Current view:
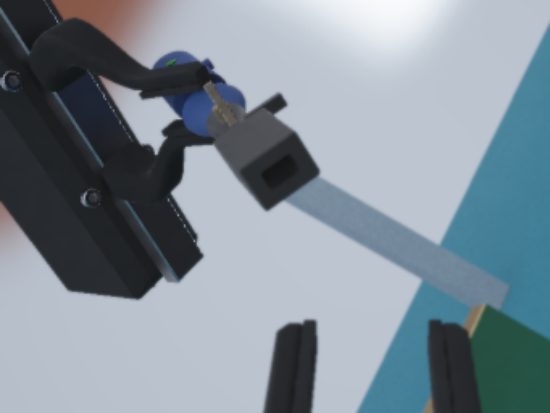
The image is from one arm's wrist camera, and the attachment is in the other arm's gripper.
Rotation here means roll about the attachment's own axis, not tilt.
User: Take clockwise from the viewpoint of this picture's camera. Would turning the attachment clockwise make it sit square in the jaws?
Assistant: Yes
